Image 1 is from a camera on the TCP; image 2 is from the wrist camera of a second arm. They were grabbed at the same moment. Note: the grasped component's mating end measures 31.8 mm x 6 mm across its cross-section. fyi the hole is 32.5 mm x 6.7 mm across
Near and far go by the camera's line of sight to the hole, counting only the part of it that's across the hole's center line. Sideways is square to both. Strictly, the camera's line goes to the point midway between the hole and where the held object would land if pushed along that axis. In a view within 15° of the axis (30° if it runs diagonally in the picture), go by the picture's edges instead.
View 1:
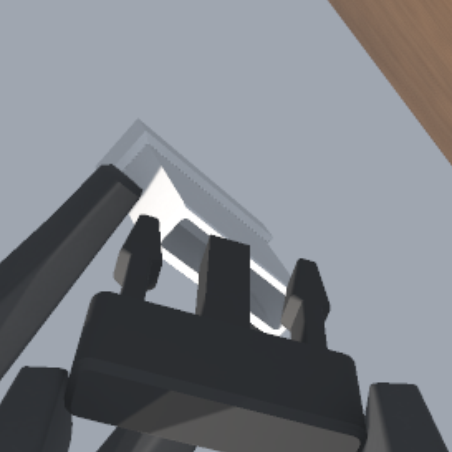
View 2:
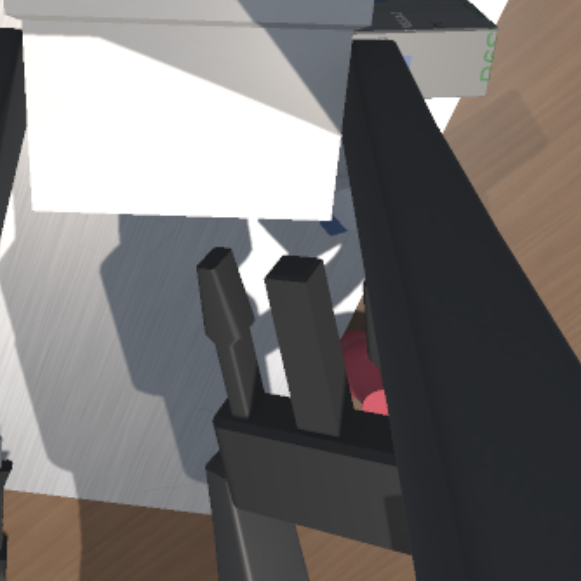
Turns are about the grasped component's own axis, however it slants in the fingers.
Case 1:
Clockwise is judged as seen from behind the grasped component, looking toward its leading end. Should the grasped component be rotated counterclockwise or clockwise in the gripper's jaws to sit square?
Counterclockwise
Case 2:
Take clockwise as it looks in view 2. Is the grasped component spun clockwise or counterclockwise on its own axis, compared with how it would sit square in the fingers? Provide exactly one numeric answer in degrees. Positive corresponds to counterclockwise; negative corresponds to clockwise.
15
